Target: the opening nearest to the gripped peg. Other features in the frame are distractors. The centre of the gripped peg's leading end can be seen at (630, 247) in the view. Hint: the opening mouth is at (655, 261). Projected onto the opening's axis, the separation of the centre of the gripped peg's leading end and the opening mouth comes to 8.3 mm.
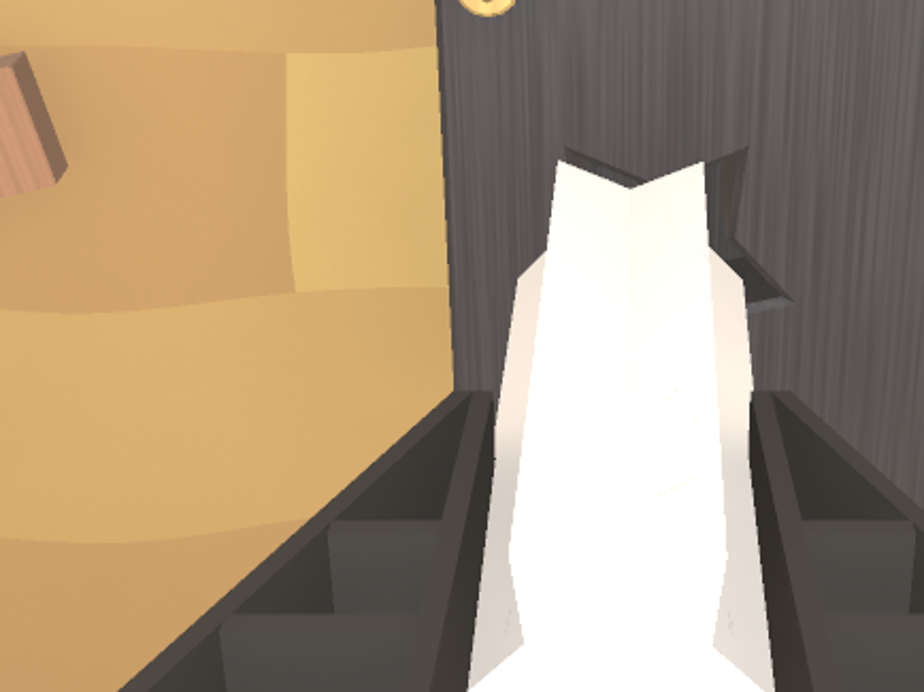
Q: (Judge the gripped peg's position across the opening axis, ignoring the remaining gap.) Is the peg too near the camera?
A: Yes

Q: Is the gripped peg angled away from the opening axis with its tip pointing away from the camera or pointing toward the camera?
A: toward

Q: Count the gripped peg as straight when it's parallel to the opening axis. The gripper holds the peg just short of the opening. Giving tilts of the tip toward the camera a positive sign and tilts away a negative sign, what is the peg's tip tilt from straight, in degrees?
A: +6°

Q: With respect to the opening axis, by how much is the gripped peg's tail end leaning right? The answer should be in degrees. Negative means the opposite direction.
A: -1

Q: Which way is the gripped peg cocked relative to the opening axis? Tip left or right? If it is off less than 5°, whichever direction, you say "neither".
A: neither
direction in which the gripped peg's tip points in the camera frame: [0.02, -0.50, 0.87]
